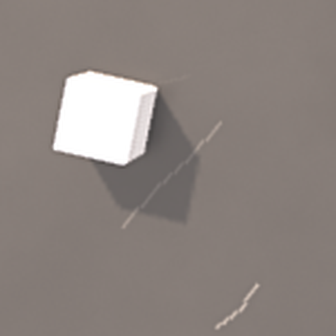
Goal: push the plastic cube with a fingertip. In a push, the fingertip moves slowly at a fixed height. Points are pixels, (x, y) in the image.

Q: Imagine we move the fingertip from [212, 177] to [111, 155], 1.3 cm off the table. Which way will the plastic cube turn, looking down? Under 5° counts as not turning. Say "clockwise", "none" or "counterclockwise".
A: clockwise
